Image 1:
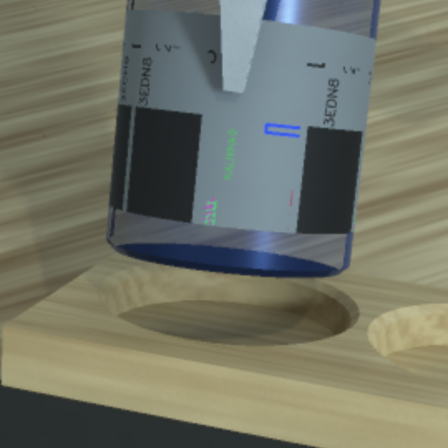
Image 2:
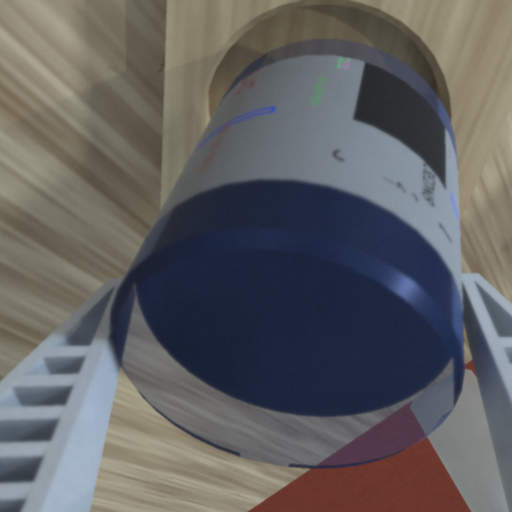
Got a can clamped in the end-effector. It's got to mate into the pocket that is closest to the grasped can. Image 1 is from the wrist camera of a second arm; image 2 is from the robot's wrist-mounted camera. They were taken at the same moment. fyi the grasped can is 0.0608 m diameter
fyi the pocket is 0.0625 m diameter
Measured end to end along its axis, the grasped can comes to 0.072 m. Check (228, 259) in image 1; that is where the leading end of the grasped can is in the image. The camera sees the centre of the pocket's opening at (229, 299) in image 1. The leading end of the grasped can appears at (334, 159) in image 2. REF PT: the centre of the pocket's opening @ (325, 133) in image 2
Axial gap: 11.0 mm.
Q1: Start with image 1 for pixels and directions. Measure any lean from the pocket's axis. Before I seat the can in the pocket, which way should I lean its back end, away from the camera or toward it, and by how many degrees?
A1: Toward the camera, by 10 degrees.
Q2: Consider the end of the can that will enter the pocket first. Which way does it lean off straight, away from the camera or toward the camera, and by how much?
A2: Toward the camera, 10°
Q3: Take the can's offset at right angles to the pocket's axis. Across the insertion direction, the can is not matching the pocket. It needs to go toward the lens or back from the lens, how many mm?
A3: Back from the lens, 1.7 mm.
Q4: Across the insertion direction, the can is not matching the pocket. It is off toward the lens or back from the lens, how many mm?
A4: Toward the lens, 1.7 mm.
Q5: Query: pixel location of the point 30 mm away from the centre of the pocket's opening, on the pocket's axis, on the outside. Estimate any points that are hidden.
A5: (239, 184)
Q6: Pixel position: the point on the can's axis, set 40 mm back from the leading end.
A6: (244, 98)
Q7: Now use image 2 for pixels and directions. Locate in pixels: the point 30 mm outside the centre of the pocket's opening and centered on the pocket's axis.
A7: (330, 199)
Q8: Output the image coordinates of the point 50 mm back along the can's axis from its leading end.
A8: (303, 293)
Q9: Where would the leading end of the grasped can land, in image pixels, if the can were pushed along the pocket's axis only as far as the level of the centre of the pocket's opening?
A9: (332, 137)
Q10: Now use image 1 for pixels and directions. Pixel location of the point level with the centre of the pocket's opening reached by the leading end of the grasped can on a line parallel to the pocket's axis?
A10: (224, 301)
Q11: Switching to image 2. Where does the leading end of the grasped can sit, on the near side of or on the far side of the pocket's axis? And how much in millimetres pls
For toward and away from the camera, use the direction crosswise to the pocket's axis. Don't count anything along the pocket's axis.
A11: Far side, 1.3 mm
